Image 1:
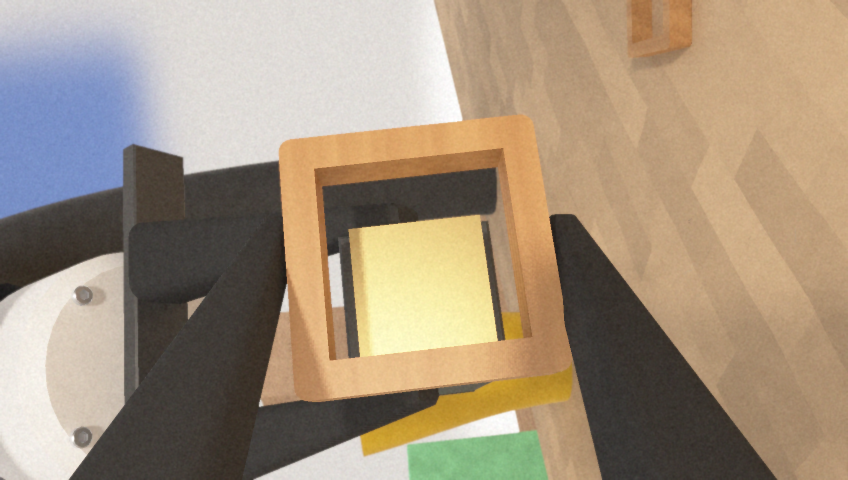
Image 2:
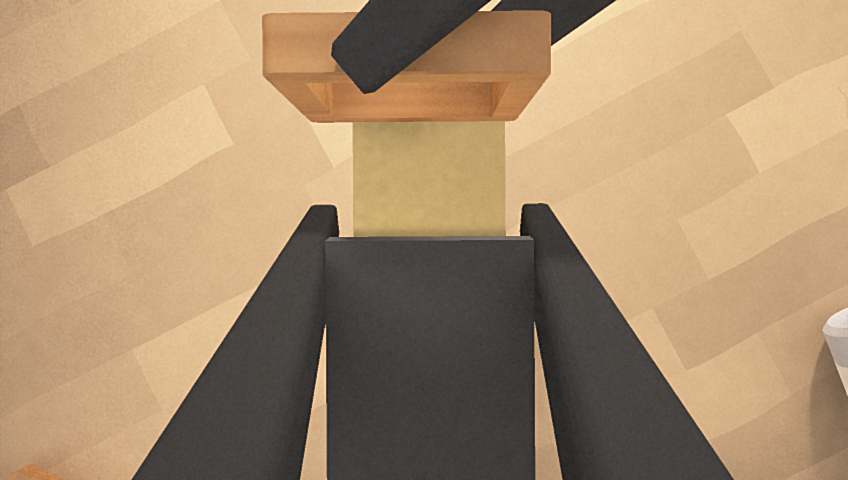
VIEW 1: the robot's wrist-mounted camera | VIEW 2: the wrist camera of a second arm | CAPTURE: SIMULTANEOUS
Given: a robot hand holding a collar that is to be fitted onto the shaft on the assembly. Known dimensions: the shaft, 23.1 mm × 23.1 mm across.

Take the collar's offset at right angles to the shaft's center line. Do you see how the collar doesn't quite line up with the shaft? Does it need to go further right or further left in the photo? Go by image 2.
It needs to go further right.

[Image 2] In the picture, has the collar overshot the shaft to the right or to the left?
It has overshot to the left.
